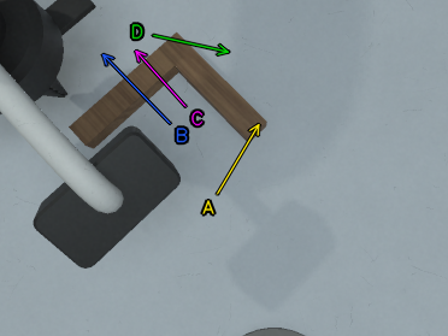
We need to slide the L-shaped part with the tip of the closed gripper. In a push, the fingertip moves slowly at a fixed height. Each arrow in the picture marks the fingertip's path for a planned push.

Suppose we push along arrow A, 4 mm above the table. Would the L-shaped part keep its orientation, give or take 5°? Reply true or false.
false

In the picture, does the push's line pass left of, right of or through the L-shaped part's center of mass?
Right of it

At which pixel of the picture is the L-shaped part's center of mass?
(172, 92)

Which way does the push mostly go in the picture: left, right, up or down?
up

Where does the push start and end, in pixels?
From (217, 193) to (258, 124)
